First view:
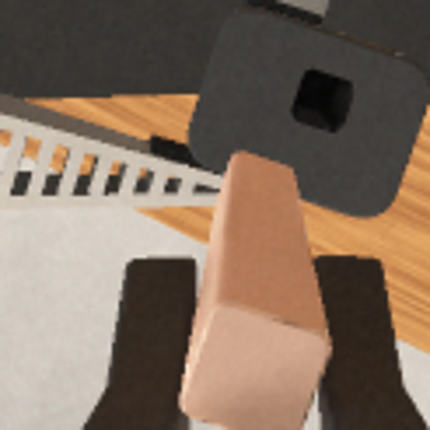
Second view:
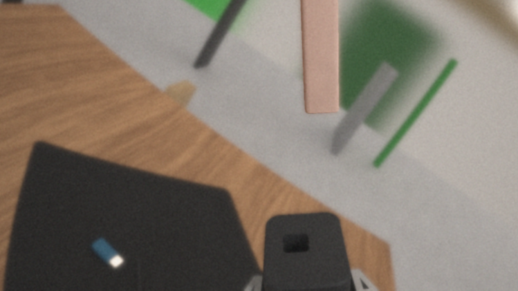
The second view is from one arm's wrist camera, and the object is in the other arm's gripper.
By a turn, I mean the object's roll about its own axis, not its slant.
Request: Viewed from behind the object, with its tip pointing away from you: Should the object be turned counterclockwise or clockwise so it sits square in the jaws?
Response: counterclockwise
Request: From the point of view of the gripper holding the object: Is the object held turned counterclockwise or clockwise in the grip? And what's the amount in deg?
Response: 19° clockwise
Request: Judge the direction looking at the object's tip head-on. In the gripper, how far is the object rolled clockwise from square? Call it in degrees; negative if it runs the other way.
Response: -19
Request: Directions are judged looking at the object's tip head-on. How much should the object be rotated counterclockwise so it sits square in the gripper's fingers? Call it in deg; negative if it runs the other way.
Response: -19
